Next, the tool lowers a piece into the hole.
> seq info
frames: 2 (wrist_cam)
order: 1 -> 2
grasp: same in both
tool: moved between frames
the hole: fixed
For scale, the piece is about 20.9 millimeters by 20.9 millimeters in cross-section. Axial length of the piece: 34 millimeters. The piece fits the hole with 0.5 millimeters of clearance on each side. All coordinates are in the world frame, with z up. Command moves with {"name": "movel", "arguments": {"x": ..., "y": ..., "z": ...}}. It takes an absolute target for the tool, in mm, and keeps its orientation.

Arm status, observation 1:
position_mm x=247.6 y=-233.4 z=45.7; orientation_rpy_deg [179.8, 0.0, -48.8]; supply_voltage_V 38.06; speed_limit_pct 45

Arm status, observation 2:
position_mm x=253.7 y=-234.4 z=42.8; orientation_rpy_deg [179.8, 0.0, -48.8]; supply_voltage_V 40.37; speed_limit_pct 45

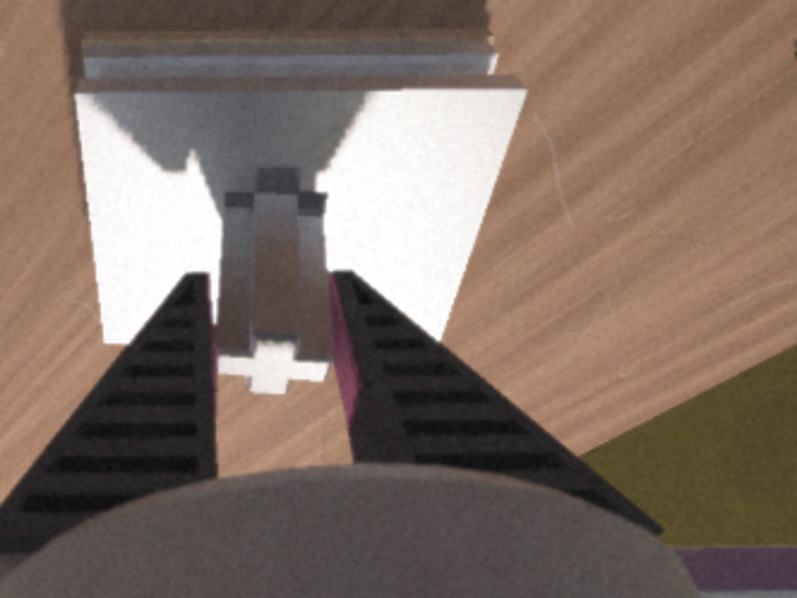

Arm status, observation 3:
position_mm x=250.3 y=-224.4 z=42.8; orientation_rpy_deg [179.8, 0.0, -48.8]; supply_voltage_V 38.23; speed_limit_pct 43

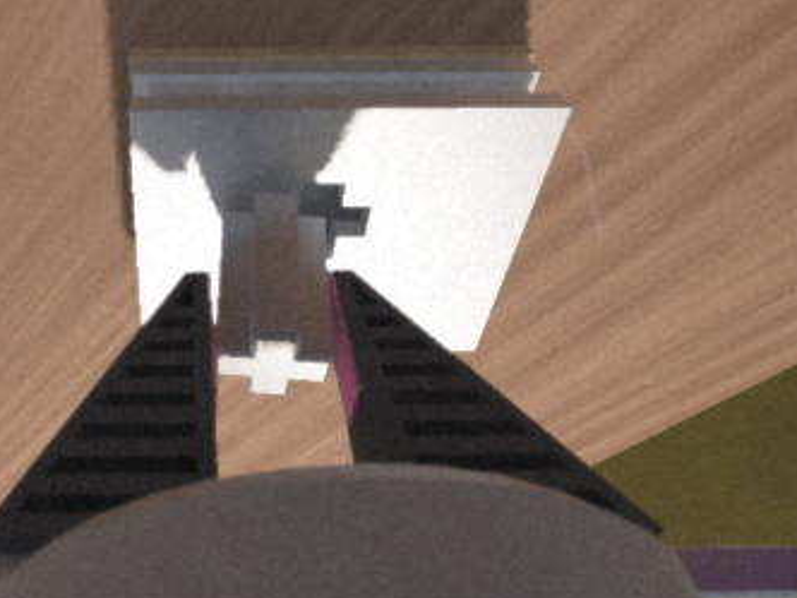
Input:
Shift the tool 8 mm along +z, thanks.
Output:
{"name": "movel", "arguments": {"x": 250.3, "y": -224.4, "z": 50.8}}
